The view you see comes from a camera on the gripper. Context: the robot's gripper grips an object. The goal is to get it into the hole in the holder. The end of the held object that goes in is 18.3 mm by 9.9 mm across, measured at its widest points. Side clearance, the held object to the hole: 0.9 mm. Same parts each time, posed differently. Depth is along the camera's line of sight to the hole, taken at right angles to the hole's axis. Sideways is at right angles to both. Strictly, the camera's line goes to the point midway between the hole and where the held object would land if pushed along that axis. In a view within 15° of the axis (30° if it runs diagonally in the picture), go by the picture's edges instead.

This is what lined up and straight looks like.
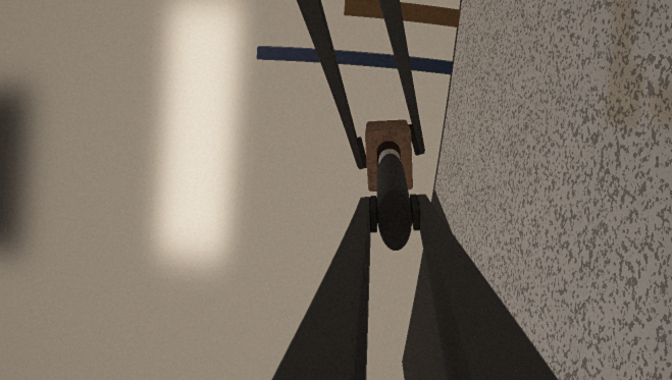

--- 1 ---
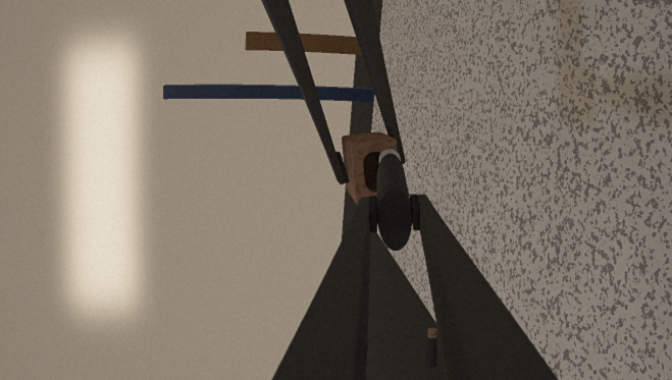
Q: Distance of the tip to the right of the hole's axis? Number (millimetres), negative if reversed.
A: +5
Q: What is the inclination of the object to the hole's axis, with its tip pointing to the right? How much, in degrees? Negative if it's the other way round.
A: +12
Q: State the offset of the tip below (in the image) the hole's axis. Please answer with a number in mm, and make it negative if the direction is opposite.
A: -4
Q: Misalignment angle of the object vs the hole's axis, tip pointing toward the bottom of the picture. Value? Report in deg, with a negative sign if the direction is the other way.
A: -4
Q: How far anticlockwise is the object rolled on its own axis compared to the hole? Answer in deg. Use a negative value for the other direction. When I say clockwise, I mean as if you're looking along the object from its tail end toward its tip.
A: -1
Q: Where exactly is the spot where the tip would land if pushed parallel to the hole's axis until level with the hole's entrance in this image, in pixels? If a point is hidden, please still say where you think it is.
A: (387,163)
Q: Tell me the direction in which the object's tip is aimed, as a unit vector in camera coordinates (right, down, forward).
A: [0.04, -0.34, 0.94]

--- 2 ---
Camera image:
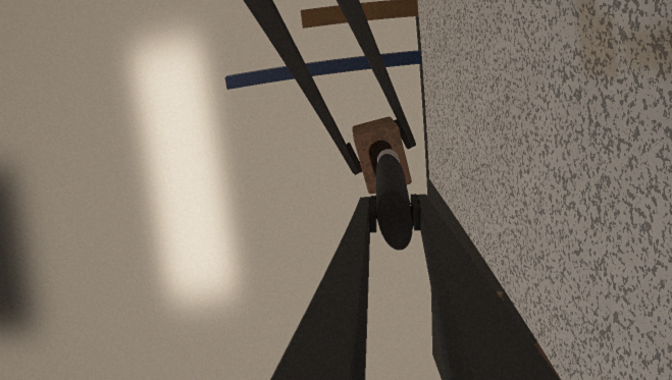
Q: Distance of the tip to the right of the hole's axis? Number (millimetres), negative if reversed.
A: +2
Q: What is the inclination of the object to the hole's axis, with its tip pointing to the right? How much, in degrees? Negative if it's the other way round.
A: +4
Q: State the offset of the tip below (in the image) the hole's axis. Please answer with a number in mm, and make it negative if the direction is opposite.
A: +1
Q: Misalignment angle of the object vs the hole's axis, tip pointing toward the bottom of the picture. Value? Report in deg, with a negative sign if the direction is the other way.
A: -1
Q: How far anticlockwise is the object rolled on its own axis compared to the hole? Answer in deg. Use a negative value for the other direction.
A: -2
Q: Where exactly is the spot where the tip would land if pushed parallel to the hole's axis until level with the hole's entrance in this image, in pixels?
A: (388,161)
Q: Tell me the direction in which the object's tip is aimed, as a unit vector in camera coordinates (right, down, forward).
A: [0.04, -0.34, 0.94]

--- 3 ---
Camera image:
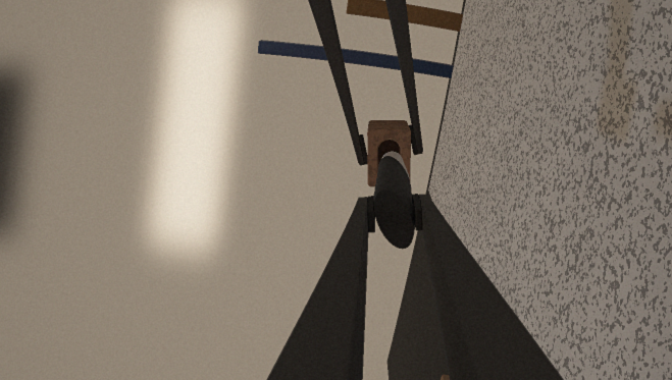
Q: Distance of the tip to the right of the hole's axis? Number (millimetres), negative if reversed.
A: +2
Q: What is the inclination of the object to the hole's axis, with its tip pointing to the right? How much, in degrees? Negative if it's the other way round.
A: +2
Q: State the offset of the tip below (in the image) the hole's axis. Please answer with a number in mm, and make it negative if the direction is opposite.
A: -1
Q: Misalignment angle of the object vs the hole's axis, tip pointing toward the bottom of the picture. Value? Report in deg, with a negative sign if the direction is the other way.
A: +1
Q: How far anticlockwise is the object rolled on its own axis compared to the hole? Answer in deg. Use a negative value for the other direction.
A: +22
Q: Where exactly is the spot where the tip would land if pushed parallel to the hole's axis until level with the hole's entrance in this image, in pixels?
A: (393,156)
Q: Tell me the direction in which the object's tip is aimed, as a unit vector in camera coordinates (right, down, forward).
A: [0.08, -0.32, 0.94]

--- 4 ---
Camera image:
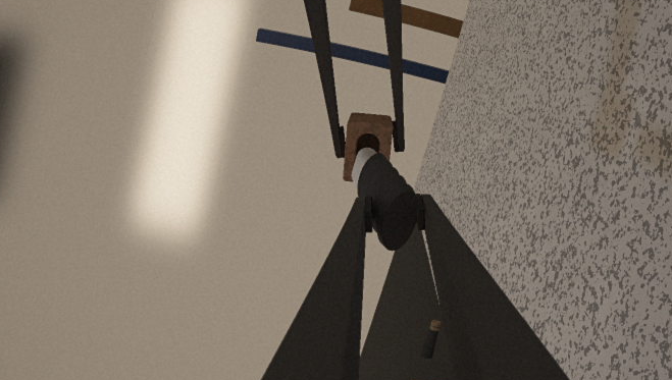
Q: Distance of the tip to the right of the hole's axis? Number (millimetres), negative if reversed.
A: -2
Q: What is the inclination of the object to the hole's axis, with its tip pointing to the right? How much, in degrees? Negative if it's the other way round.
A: -11
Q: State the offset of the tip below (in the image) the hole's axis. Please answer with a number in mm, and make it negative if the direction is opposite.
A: +2
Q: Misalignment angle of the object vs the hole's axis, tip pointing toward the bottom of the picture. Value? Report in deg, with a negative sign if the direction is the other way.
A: -1
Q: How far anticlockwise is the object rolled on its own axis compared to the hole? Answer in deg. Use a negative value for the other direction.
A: -12
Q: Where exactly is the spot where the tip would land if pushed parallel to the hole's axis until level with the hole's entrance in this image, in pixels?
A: (363,158)
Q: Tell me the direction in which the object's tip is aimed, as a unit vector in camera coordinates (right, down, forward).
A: [-0.16, -0.35, 0.92]

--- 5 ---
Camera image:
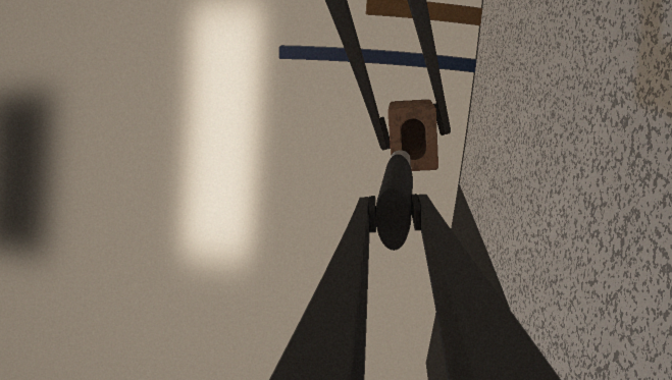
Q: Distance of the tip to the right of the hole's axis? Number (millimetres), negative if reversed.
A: -6
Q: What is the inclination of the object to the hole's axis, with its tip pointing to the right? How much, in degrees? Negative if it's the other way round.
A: +2
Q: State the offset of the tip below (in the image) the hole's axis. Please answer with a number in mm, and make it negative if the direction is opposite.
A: +13
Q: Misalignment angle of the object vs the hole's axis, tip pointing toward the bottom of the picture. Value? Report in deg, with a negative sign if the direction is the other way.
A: 0
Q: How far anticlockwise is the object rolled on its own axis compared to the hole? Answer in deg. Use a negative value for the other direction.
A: -1
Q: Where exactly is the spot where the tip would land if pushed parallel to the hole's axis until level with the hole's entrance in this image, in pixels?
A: (400,166)
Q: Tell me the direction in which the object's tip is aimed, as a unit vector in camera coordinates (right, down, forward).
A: [0.12, -0.33, 0.94]

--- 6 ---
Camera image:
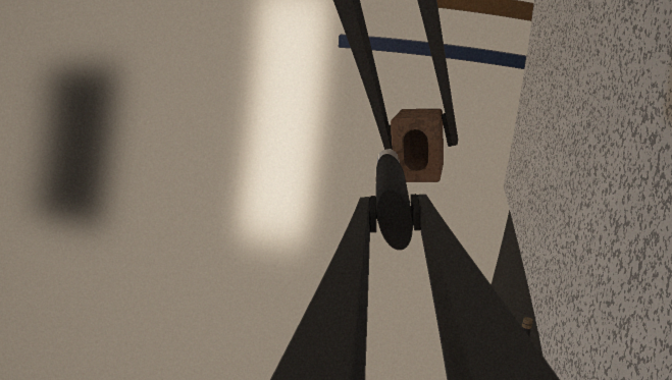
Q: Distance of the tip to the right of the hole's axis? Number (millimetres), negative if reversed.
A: -7
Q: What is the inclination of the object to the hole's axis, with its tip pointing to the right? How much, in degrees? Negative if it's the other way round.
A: -9
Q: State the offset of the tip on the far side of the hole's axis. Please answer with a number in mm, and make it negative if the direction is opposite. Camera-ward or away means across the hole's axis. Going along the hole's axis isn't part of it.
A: +12
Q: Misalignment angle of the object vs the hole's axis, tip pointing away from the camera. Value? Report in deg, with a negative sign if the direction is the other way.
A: +6
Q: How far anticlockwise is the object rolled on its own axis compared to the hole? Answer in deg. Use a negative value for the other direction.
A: +10
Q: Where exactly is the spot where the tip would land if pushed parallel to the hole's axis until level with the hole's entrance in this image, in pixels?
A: (390,165)
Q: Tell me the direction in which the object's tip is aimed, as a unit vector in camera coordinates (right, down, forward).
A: [0.04, -0.34, 0.94]

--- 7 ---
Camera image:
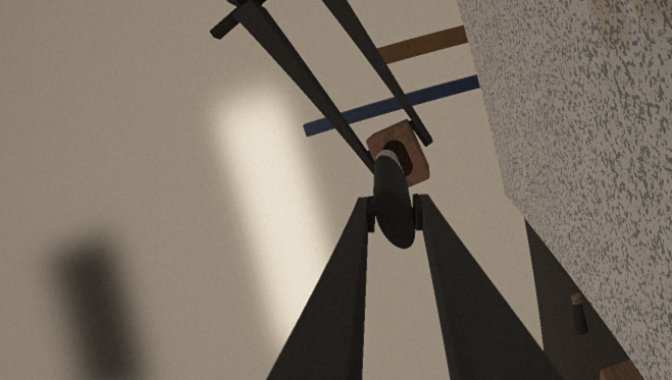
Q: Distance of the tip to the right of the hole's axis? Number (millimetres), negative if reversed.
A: -3
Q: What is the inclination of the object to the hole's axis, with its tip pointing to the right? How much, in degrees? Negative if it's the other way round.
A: -5
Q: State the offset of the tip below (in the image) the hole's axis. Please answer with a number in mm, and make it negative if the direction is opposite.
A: +1
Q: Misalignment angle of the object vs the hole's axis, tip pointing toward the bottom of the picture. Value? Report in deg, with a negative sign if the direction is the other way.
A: -5
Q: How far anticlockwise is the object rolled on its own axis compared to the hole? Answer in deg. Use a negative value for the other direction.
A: -1
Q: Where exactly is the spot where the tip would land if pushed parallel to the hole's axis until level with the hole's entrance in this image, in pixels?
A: (391,161)
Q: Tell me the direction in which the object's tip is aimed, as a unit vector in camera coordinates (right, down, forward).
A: [0.04, -0.34, 0.94]
